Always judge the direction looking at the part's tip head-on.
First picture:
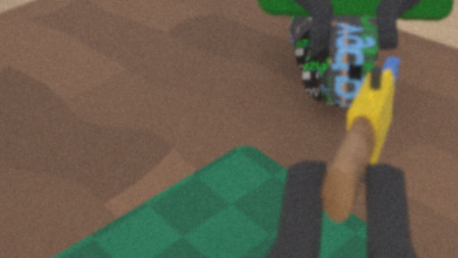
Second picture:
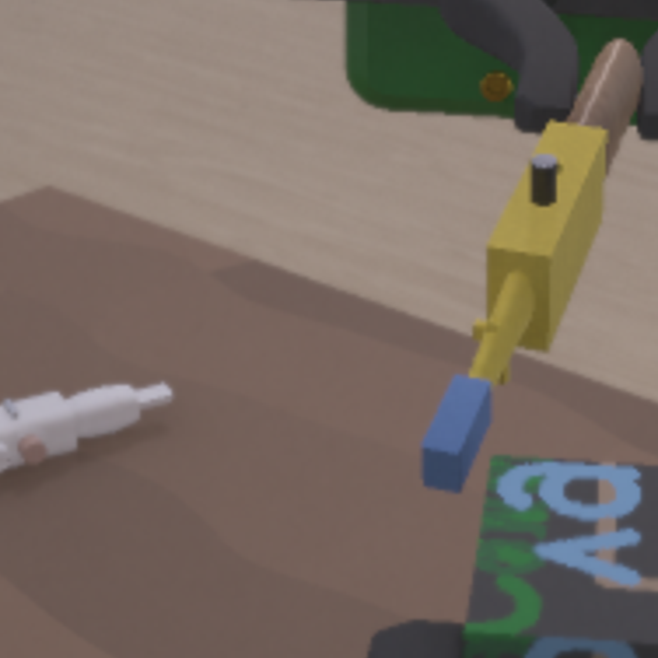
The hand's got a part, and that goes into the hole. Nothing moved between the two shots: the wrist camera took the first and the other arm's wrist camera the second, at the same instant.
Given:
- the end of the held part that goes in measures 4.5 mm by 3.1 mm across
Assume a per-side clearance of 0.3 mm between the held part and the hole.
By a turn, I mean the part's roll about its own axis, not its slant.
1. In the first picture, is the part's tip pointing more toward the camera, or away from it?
Away

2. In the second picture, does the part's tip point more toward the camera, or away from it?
Toward

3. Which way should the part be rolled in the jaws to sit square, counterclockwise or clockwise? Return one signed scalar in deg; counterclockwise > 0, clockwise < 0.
-1
